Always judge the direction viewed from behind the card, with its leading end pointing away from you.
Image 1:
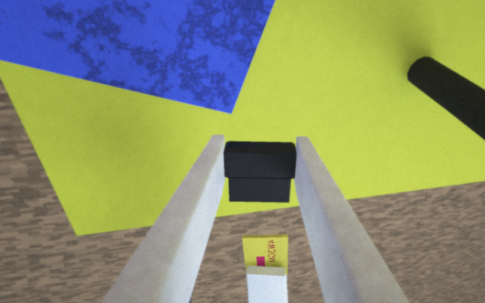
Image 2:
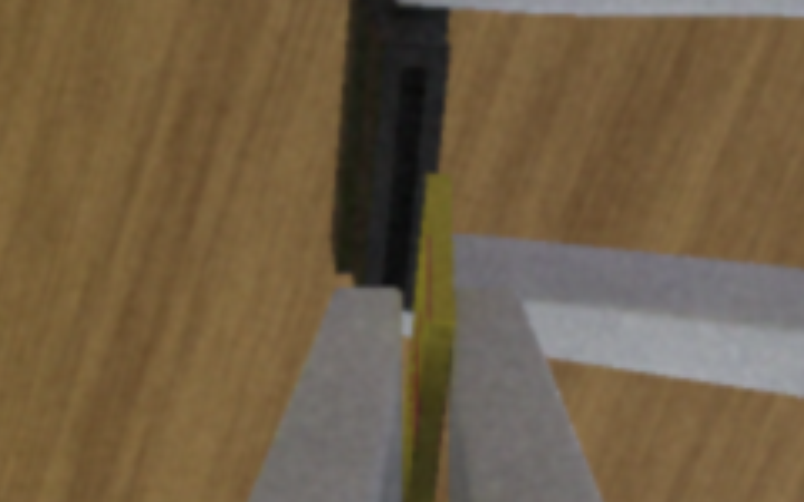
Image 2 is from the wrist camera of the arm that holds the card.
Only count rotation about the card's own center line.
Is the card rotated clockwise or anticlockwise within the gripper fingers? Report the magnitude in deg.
Clockwise, 5 degrees
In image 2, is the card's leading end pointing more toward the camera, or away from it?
Away
